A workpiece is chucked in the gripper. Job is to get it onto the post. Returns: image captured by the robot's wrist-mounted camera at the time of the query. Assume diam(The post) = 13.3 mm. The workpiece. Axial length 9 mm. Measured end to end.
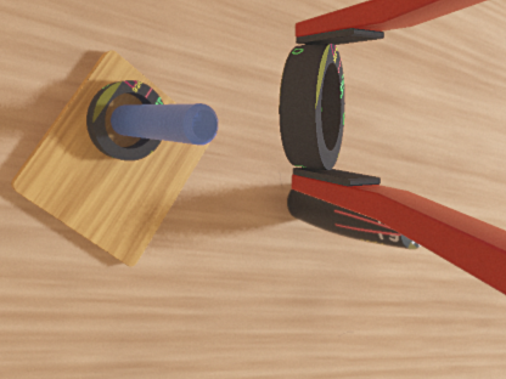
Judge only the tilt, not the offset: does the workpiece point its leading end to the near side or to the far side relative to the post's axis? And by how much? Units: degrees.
Near side, 29°
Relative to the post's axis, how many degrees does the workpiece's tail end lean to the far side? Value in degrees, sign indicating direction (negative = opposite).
+29
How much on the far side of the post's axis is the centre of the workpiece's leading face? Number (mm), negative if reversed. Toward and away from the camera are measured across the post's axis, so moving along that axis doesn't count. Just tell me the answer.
+18.2
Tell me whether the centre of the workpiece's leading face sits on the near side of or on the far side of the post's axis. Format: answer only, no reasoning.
Far side
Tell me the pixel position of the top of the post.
(204, 124)
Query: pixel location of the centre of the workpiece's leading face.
(298, 105)
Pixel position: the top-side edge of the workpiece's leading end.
(299, 46)
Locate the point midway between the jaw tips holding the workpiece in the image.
(308, 106)
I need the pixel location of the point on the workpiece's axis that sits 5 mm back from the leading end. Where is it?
(316, 106)
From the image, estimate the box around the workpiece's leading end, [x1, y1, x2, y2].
[278, 45, 313, 166]
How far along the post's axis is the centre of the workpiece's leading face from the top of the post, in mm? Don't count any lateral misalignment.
19.8 mm
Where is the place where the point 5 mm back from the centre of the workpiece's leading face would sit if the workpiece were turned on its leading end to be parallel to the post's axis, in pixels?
(311, 105)
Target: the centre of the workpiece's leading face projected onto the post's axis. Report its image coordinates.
(246, 126)
